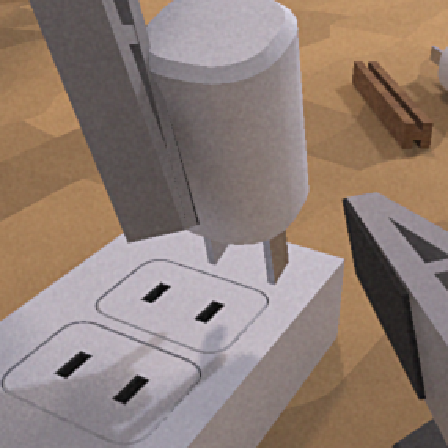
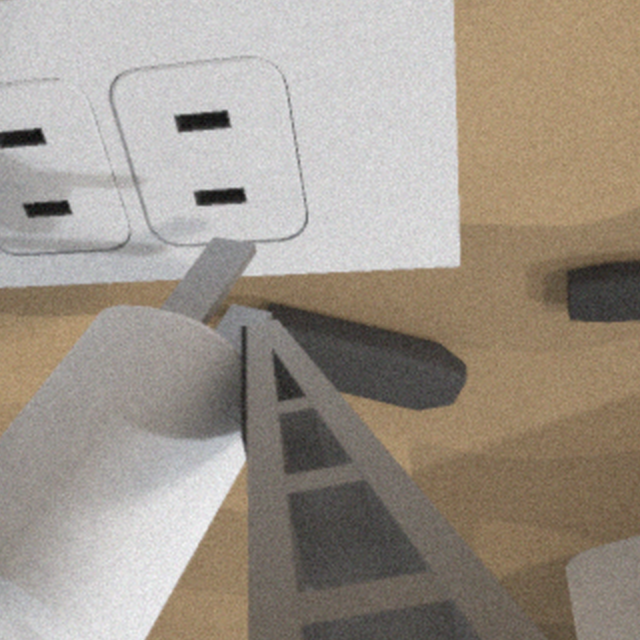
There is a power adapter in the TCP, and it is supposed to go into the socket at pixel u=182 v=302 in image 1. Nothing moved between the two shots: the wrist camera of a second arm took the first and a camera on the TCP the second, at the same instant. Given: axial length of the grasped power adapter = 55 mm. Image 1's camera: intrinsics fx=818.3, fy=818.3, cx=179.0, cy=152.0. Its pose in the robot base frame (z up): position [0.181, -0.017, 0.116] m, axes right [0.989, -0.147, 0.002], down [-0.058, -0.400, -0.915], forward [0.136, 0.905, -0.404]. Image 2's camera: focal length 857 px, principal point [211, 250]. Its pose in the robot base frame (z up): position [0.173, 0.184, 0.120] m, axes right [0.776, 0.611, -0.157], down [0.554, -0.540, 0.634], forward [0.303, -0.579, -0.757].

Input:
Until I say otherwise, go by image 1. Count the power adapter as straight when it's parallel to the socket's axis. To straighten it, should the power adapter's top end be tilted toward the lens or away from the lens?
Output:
Away from the lens, 18 degrees.
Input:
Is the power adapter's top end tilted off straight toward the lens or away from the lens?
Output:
Toward the lens, 18 degrees.
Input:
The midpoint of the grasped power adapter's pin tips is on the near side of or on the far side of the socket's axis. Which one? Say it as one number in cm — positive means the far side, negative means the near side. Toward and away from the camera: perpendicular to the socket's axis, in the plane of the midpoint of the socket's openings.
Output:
-0.24
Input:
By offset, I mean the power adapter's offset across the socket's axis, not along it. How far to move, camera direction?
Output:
2.4 mm away from the camera.
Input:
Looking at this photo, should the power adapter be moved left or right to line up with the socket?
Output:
It should be moved left.
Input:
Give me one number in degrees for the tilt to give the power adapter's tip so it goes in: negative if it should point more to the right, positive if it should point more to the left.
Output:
+8°
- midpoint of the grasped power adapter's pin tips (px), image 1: [248, 263]
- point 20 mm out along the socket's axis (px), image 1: [182, 214]
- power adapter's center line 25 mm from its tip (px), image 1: [234, 169]
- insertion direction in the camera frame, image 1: [0.00, 0.91, 0.40]
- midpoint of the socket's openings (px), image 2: [211, 160]
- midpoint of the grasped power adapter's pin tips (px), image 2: [245, 277]
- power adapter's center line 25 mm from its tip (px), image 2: [153, 413]
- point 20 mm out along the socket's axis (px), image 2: [186, 250]
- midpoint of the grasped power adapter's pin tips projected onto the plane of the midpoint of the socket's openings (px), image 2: [254, 228]
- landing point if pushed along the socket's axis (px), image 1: [246, 311]
